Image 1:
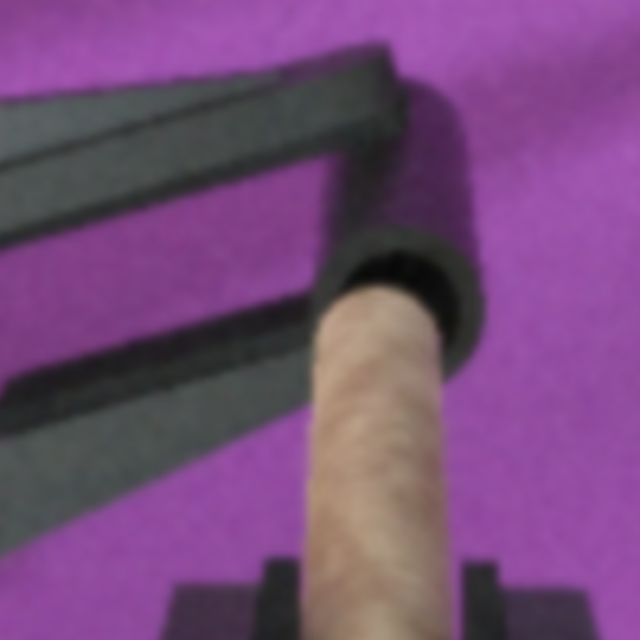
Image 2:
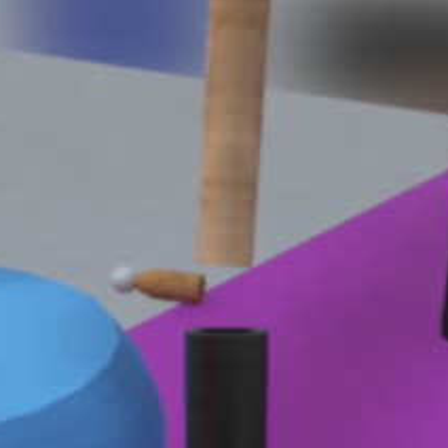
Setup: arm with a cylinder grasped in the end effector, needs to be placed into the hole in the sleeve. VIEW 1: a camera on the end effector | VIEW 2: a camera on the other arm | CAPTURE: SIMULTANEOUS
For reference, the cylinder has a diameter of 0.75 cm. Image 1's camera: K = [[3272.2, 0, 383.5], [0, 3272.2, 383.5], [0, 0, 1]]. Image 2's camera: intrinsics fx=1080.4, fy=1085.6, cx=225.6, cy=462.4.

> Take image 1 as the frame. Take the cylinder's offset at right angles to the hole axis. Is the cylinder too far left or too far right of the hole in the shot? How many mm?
Left, 1.3 mm
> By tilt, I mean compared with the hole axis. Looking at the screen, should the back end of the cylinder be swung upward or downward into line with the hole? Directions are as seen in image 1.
upward
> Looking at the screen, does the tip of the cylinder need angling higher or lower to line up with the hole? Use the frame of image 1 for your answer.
Lower
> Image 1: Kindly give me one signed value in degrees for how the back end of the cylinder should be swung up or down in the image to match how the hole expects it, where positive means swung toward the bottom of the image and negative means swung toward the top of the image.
-4°
